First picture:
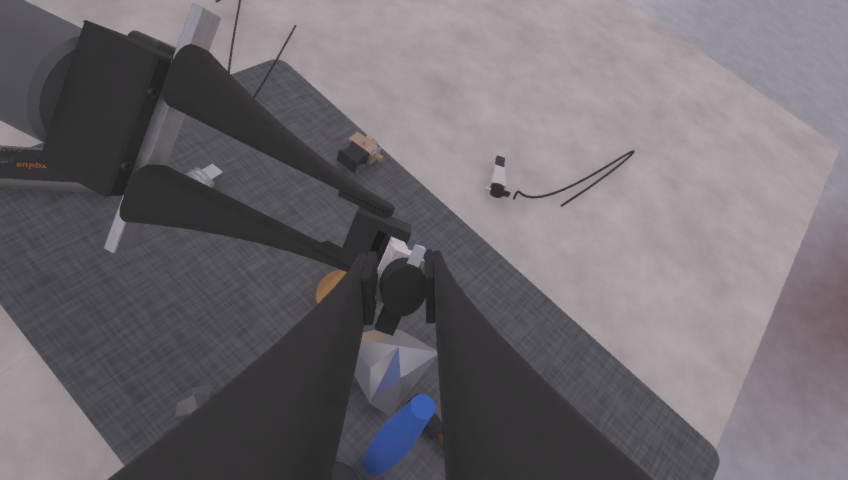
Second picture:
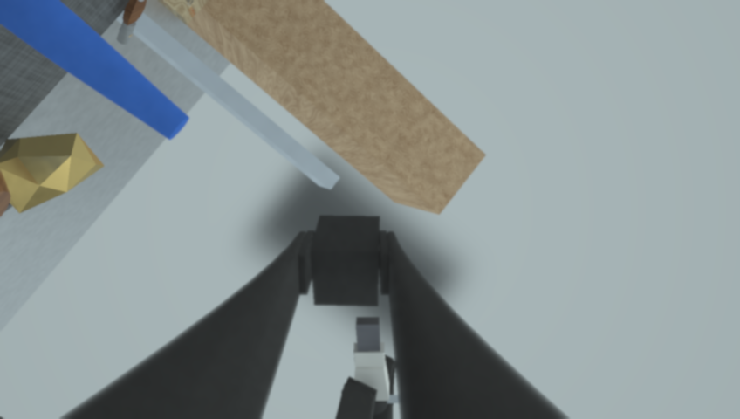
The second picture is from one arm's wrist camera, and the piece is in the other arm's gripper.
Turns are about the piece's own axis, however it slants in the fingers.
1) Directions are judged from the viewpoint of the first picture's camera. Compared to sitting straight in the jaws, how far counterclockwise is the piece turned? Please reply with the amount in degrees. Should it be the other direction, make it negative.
-25

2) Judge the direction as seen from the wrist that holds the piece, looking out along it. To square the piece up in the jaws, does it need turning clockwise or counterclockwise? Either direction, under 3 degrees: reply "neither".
Counterclockwise
